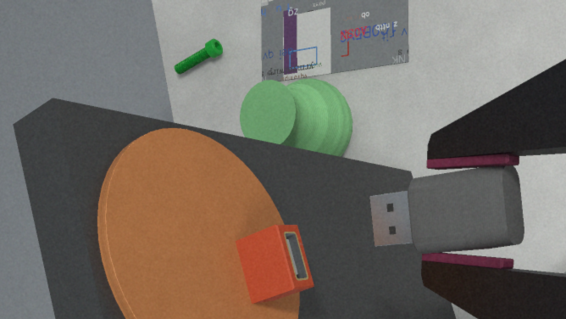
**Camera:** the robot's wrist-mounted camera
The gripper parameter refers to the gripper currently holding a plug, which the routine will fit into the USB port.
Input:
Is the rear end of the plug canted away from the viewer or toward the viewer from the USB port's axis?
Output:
toward
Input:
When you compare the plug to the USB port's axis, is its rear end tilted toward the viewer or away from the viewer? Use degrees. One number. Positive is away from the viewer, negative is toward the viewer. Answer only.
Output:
-11
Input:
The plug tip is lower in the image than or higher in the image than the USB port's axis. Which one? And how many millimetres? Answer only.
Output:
higher, 1.0 mm
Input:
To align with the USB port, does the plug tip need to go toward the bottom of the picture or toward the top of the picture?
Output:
down
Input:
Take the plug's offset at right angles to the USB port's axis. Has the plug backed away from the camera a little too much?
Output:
No
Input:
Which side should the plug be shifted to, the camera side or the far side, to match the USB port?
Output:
The far side, 3.2 mm.
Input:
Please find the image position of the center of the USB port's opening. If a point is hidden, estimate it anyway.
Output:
[296, 255]
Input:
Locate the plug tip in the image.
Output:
[376, 221]
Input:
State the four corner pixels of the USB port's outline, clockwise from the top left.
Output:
[284, 233], [295, 233], [307, 277], [297, 278]
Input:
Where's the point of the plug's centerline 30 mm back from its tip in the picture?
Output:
[492, 207]
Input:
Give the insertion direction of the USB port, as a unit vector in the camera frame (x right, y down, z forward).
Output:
[-0.83, 0.31, 0.46]
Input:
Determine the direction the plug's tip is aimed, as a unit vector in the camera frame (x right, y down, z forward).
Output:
[-0.79, 0.08, 0.60]
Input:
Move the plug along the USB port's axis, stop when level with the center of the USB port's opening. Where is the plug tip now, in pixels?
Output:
[288, 254]
